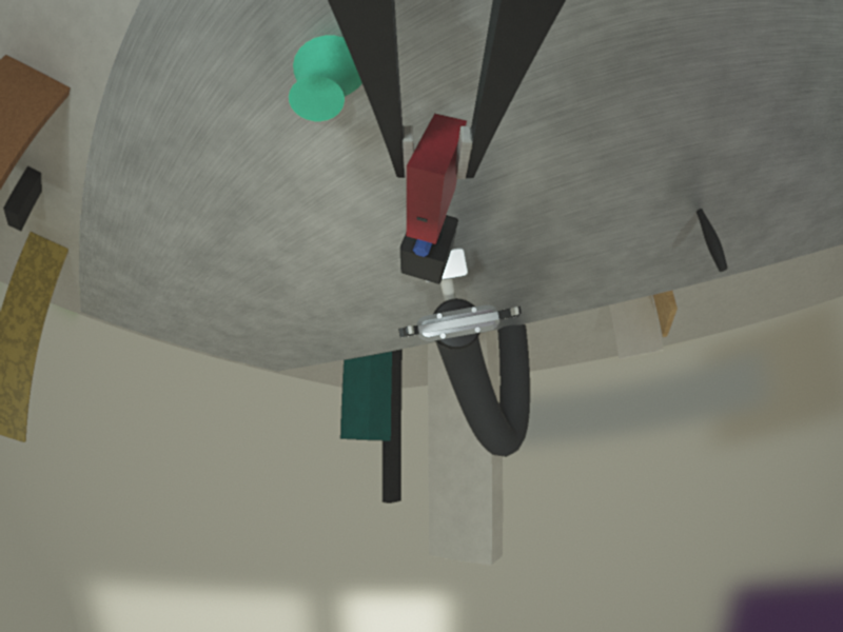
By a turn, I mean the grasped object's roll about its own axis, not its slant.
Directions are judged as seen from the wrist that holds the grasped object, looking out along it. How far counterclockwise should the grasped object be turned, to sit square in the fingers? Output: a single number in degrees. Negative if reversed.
18
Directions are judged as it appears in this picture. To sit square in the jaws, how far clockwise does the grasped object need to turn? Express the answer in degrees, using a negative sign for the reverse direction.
-18
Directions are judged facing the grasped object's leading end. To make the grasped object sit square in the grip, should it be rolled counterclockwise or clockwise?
Clockwise
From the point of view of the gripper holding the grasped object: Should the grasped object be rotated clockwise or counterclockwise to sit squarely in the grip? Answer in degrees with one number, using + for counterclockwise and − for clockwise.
18
